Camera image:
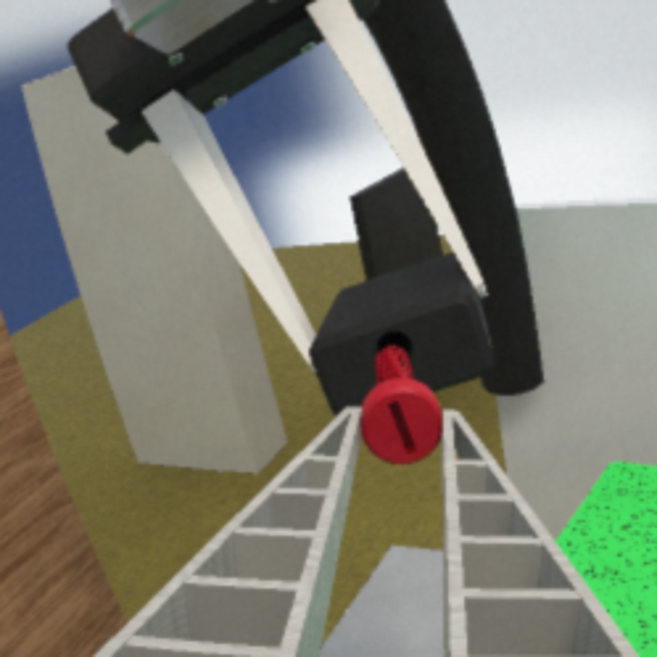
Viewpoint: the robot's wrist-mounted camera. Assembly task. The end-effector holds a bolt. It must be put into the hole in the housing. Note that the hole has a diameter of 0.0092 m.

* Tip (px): (392, 362)
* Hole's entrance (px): (394, 348)
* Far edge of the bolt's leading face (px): (389, 378)
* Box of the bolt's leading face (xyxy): [375, 346, 408, 378]
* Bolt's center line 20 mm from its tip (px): (396, 387)
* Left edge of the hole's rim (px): (376, 345)
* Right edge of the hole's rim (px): (412, 351)
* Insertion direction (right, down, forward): [0.04, -0.36, 0.93]
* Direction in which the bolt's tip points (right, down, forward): [-0.05, -0.32, 0.95]
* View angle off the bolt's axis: 15°
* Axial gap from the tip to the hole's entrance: 10.8 mm
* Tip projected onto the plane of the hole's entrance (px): (394, 349)
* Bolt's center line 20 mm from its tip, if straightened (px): (387, 390)

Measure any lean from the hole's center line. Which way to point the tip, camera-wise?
Toward the camera.

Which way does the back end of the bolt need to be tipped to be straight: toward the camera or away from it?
The back end needs to be tipped away from the camera.

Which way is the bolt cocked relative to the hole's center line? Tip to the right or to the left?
Left

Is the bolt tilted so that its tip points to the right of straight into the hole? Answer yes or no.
no
